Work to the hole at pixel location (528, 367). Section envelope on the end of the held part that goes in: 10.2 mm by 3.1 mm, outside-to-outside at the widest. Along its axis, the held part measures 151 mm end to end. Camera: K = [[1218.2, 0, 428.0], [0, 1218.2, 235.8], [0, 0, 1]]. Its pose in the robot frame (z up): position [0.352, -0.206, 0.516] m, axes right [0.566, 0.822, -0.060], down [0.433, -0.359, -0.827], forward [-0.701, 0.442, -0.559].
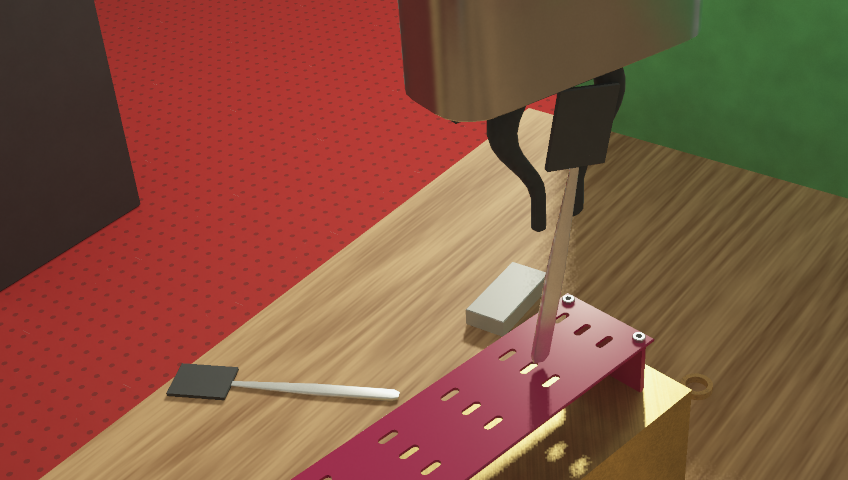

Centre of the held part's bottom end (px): x=538, y=361
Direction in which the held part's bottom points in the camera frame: [-0.09, 0.83, 0.54]
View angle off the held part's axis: 52 degrees
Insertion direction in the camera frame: [0.06, 0.83, 0.56]
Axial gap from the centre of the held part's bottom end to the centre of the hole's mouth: 2.6 mm
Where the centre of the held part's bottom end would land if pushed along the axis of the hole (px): x=538, y=365

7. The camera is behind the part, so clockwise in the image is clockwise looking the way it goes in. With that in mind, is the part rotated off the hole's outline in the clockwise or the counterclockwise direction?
It's rotated off in the clockwise direction.

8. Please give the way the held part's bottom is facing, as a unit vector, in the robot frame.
[-0.07, -0.14, -0.99]

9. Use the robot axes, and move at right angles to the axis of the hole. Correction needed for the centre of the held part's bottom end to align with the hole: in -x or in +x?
-x

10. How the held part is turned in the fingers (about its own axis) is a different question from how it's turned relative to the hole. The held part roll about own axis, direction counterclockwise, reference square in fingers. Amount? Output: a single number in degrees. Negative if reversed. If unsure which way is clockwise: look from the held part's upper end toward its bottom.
-10

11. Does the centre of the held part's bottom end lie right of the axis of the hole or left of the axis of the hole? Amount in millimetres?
5.0 mm right

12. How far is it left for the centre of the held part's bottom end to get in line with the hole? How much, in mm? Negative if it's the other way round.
5.0

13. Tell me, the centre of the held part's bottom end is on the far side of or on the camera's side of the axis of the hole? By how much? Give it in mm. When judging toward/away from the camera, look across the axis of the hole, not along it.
1.5 mm to the far side

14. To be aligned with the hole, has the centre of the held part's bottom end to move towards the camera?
Yes

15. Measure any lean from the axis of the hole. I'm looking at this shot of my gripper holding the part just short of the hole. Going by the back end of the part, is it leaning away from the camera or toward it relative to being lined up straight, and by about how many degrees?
Away from the camera, 2°

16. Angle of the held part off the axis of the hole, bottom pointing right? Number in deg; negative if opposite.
-9

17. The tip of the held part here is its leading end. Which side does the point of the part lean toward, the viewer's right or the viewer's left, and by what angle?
The viewer's left, 9°
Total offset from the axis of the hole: 5.2 mm
